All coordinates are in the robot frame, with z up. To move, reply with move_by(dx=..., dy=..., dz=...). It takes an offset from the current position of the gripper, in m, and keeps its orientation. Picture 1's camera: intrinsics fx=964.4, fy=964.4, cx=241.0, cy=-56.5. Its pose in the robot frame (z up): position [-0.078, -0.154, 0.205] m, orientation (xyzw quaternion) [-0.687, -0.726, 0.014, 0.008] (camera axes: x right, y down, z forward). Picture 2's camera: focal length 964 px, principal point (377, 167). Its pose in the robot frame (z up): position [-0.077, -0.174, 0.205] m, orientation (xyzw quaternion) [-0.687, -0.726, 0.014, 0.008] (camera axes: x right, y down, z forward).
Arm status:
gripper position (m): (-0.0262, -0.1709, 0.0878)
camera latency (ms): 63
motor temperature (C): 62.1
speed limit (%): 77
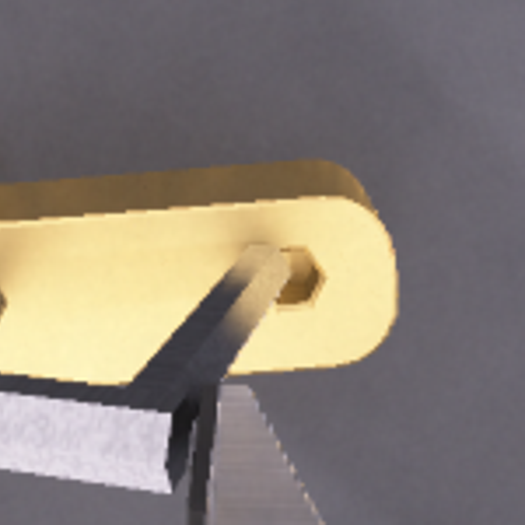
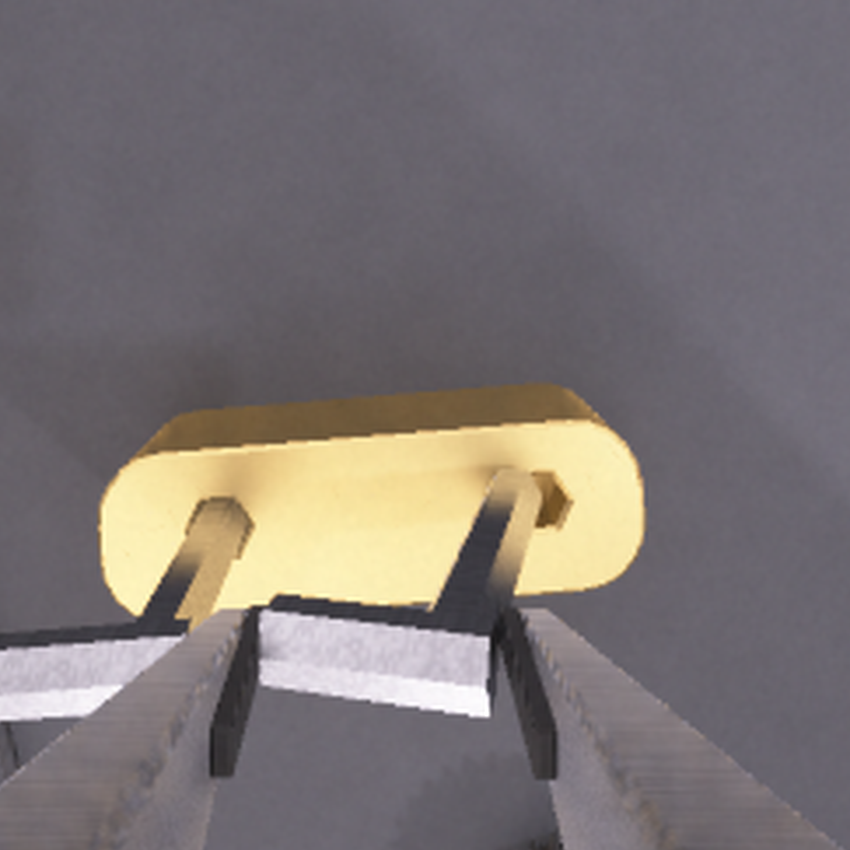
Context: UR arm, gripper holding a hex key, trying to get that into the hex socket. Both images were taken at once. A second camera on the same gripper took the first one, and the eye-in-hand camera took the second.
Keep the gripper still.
move_by(dx=0.0000, dy=0.0000, dz=0.0000)

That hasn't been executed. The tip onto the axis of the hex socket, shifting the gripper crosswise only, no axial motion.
move_by(dx=0.0023, dy=0.0047, dz=0.0000)
